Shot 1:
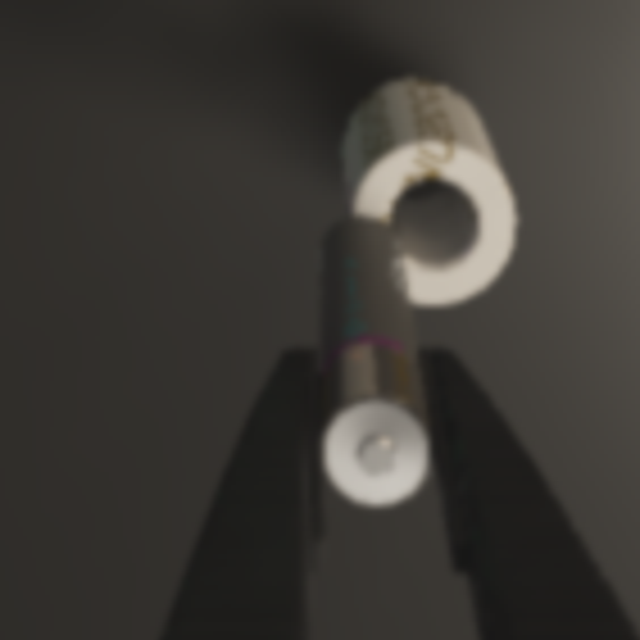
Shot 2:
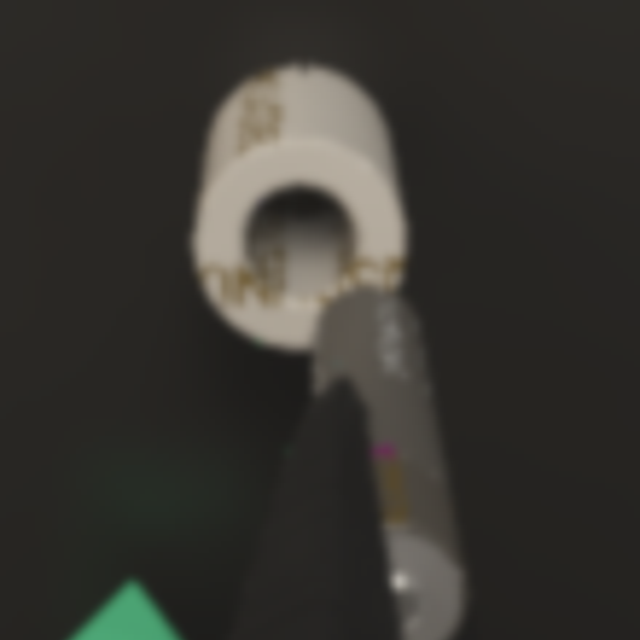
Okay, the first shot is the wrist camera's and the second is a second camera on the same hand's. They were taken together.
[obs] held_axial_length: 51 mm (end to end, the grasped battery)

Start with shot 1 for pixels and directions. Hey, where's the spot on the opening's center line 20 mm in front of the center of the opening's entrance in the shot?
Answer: [447, 283]

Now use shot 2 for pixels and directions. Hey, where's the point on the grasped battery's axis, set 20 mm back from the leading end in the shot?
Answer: [375, 423]

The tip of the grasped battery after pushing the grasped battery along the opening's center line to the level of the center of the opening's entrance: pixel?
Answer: [364, 316]

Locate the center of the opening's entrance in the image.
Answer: [300, 244]

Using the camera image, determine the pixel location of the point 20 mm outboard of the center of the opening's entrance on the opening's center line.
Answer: [301, 316]

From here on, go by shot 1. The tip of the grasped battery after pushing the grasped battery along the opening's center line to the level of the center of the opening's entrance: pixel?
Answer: [359, 239]

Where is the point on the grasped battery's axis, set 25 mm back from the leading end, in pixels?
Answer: [367, 339]

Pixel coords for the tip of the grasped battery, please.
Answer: [361, 255]

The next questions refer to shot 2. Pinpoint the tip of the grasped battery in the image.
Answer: [366, 337]

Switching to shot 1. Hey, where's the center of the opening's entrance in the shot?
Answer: [432, 223]
